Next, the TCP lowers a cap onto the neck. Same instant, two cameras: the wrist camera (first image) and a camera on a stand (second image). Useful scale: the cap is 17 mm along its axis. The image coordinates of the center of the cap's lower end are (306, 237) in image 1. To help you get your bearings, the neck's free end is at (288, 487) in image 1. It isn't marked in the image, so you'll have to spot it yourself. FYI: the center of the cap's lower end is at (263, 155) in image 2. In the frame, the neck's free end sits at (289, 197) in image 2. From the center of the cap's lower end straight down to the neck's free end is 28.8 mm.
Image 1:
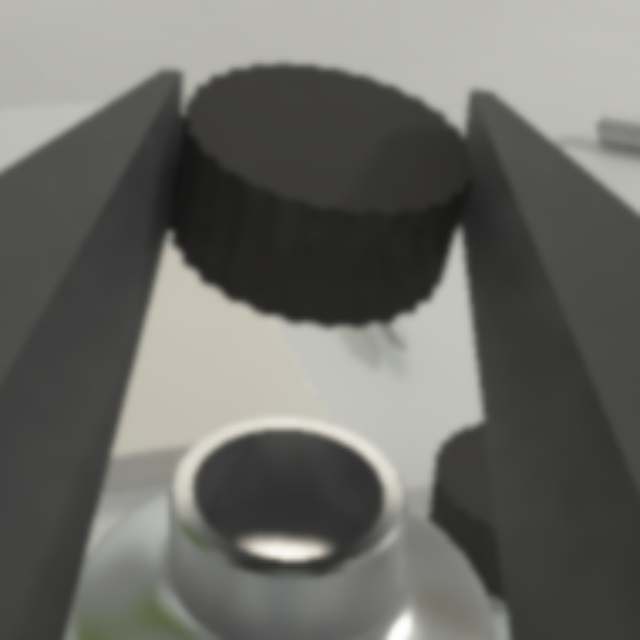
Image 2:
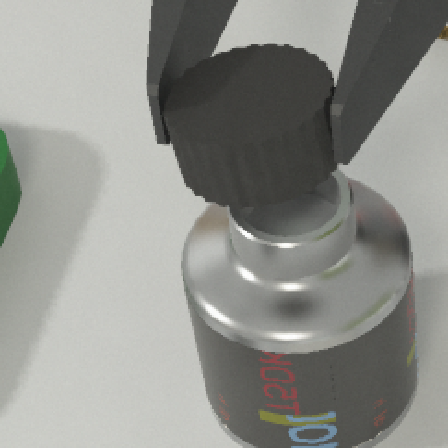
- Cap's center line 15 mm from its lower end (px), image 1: (328, 141)
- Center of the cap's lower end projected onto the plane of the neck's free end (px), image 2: (275, 241)
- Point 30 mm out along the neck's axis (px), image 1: (301, 282)
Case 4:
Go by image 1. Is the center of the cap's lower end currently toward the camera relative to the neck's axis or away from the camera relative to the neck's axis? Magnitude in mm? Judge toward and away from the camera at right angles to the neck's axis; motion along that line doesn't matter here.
Away, 15 mm
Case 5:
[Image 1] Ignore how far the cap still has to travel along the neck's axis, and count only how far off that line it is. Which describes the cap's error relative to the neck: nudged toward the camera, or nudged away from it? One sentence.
It's nudged away from the camera.
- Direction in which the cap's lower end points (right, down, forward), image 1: [-0.18, 0.89, 0.43]
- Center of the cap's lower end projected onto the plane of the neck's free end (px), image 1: (295, 419)
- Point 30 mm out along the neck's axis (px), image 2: (277, 106)
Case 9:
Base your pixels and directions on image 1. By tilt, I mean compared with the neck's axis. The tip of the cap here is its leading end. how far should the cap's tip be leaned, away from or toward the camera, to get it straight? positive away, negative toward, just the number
-7°
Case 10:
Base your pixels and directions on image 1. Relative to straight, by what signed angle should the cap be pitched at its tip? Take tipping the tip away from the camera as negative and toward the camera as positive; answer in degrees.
+7°
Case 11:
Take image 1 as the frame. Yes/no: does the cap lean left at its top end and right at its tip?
no
